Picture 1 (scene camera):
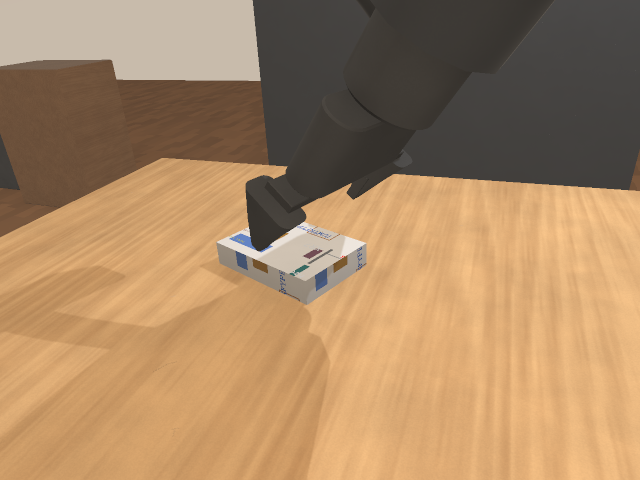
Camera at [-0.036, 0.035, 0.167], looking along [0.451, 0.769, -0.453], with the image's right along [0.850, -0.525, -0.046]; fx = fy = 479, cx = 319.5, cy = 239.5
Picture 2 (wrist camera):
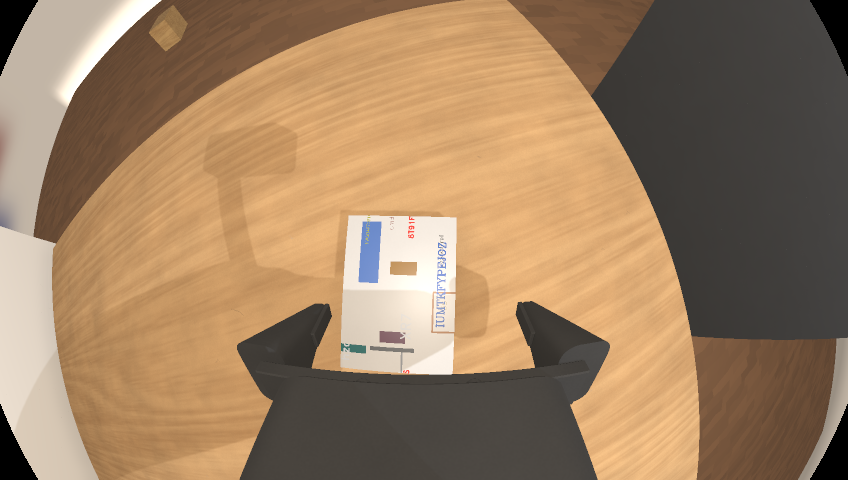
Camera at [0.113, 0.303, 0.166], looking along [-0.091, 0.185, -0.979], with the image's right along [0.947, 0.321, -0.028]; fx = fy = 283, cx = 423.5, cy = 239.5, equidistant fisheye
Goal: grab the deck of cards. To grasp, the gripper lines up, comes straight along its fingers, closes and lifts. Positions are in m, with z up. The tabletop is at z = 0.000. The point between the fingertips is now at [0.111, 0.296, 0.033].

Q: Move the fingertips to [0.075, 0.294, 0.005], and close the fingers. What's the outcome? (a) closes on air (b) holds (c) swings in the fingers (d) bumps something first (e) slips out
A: d

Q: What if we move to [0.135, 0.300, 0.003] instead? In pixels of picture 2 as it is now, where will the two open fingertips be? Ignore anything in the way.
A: [388, 315] and [540, 310]

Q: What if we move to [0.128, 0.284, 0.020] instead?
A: [361, 339] and [531, 335]

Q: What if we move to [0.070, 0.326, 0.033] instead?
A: [286, 227] and [456, 223]

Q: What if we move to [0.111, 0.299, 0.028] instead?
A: [336, 302] and [515, 300]

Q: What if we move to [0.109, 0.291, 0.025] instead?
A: [331, 315] and [507, 314]

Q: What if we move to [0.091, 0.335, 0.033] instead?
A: [323, 223] and [500, 220]
